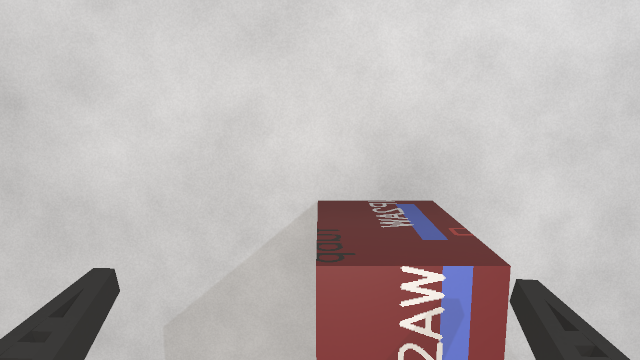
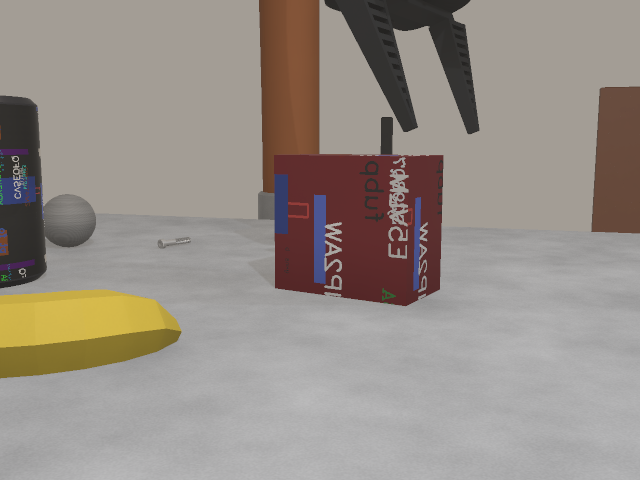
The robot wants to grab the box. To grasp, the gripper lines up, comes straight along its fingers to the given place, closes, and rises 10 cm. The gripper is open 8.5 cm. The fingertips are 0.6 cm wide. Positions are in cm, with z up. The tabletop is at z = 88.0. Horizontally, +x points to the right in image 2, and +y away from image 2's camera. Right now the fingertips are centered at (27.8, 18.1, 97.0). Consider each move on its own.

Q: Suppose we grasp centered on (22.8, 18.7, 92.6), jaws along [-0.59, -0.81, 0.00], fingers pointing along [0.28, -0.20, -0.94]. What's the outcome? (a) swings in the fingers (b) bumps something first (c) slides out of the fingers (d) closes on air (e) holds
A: e

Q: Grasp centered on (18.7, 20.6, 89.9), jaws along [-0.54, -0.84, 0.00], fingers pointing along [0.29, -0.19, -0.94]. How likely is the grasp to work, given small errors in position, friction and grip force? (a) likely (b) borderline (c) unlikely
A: c

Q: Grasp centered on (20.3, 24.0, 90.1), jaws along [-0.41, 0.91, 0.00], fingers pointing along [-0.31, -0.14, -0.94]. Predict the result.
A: A finger hits the box on the way in.

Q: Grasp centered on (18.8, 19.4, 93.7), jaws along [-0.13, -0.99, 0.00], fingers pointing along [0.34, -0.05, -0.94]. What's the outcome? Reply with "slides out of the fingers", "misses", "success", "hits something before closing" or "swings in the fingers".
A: slides out of the fingers

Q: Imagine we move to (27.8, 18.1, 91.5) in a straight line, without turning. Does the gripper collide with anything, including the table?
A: Yes

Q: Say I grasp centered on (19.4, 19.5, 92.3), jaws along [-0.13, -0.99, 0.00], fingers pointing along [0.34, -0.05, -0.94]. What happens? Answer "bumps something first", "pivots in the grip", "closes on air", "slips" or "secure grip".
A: slips

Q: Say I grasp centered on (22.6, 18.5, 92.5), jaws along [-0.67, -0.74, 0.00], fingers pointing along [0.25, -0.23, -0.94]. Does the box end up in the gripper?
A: Yes

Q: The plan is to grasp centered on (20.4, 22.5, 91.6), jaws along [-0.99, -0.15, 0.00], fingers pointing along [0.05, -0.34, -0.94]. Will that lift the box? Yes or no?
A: No

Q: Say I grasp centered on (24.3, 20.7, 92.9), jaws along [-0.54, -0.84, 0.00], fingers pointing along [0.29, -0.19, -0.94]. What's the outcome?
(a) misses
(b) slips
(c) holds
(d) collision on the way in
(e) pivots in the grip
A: d

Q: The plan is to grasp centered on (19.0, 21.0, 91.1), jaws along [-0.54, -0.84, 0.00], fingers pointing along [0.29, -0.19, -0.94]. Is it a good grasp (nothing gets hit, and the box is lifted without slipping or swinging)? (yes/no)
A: no

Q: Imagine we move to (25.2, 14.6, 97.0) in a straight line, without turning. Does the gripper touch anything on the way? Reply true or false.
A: false

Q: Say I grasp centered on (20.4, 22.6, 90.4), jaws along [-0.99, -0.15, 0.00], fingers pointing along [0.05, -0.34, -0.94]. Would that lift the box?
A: No.

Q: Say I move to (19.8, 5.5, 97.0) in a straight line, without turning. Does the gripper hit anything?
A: No
